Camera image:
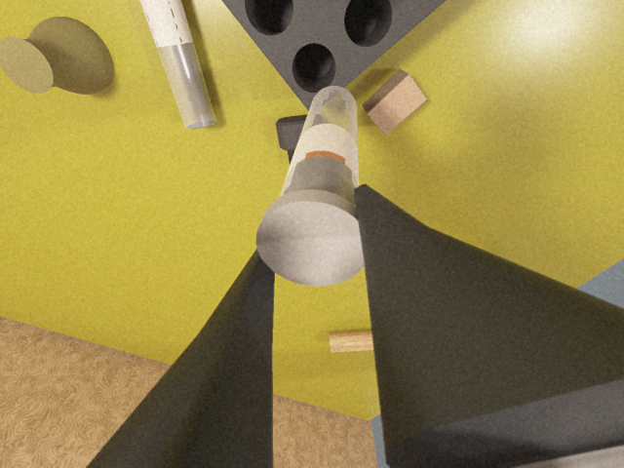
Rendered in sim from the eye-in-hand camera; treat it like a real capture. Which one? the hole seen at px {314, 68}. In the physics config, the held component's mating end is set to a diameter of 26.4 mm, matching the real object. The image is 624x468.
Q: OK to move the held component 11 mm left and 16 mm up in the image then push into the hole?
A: No. Swing the held component's back end 6° right and 4° up in the image, pivoting on its leading end. Then make that move, and push it straight in.
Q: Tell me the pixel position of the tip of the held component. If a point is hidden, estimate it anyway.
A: (333, 109)
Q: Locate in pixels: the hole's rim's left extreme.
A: (292, 68)
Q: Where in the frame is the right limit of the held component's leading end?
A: (354, 110)
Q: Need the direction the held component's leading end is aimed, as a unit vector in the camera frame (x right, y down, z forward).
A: [0.11, -0.64, 0.76]
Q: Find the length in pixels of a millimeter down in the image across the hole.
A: 1.7
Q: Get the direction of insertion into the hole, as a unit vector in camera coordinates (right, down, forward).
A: [0.00, -0.58, 0.81]
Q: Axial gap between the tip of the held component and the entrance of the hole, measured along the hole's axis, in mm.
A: Hard to tell when looking along the axis: about 17 to 41 mm. A look from the side would settle it.
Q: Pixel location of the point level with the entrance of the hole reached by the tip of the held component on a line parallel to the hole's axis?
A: (330, 96)
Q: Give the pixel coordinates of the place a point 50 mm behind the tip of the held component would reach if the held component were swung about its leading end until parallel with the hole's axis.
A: (340, 138)
